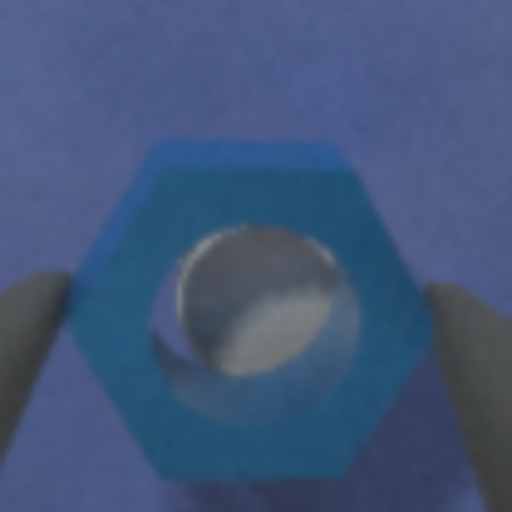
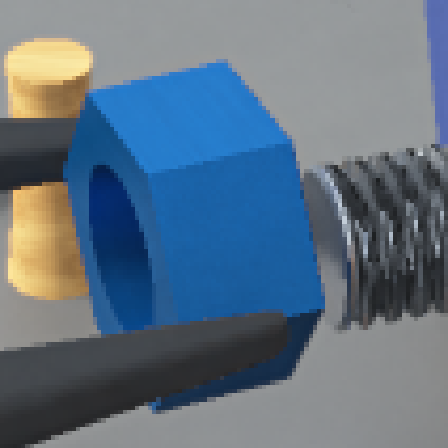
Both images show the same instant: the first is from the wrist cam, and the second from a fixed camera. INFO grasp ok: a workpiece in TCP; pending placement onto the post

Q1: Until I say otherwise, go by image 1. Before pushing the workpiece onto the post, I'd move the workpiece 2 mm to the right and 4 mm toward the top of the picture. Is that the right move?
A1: Not yet. That move goes the wrong way. Swing the workpiece's tail end 6.4° to the left, pivoting on its leading end. Shift the workpiece 2 mm to the right and 4 mm toward the bottom of the picture. Then guide it straight on.
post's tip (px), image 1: (261, 303)
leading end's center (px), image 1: (239, 285)
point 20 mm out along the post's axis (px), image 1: (260, 354)
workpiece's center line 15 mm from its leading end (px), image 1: (253, 322)
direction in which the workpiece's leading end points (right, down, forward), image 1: [-0.11, -0.27, 0.96]
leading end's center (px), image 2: (260, 219)
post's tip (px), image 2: (320, 249)
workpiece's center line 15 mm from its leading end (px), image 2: (137, 249)
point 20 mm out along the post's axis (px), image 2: (151, 278)
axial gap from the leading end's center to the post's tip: 6 mm
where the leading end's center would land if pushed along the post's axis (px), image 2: (314, 210)
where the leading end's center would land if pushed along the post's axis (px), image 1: (240, 271)
